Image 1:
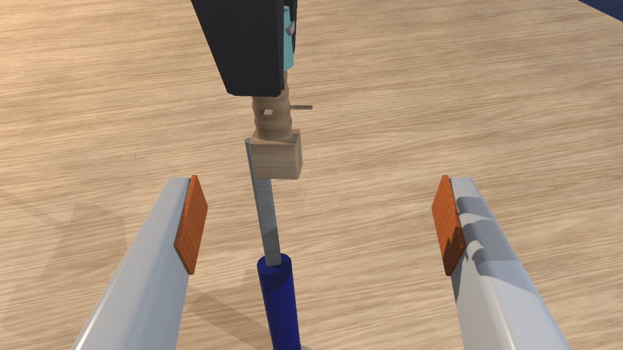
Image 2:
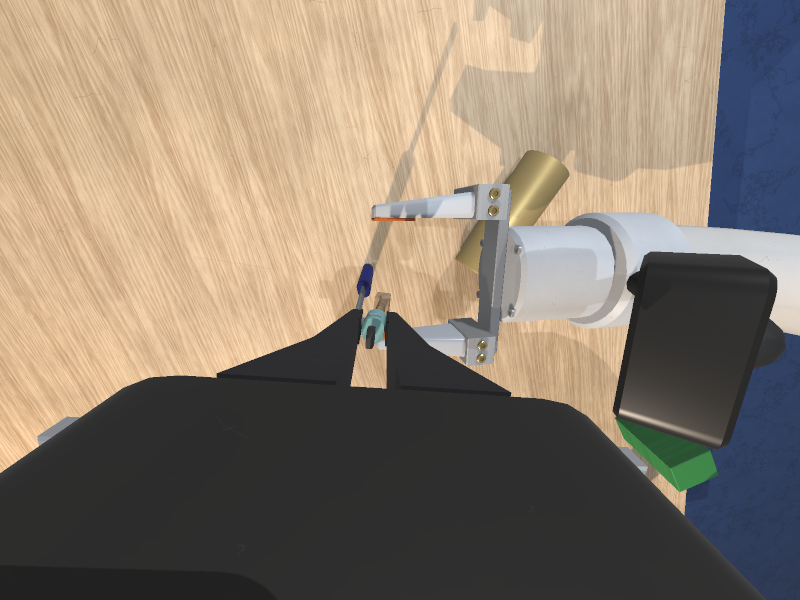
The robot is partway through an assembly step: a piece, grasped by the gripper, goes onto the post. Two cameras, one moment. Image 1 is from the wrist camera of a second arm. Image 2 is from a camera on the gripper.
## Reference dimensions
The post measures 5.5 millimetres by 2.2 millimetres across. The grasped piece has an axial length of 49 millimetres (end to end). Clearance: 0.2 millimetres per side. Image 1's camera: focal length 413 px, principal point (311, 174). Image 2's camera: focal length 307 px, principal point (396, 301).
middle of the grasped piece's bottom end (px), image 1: (279, 171)
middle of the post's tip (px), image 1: (254, 139)
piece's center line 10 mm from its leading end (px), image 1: (274, 134)
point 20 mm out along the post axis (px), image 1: (244, 71)
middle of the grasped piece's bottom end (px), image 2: (383, 302)
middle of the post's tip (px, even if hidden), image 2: (357, 315)
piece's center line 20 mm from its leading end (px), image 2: (378, 315)
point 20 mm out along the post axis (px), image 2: (353, 330)
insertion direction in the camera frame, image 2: [-0.04, -0.29, 0.96]
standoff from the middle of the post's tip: 0.7 mm
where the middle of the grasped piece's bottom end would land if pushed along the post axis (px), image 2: (383, 301)
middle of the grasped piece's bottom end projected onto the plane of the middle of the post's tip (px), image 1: (279, 173)

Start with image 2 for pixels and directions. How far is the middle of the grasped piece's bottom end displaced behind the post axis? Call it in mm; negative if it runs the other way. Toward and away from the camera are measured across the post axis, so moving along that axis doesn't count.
-9.6

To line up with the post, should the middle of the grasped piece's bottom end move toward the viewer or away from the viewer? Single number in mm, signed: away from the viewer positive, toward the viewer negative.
9.6

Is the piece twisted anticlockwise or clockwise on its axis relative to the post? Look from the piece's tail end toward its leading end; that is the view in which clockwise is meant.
clockwise

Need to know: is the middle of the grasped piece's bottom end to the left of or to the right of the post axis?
right

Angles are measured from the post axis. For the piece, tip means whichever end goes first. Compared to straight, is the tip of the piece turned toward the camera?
Yes

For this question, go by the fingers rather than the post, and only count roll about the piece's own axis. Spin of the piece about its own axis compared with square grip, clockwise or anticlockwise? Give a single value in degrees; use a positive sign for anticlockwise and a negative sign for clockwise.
0

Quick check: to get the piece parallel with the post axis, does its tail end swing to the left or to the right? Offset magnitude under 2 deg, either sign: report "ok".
right

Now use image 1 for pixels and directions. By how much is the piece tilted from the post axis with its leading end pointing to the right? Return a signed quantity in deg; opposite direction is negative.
0
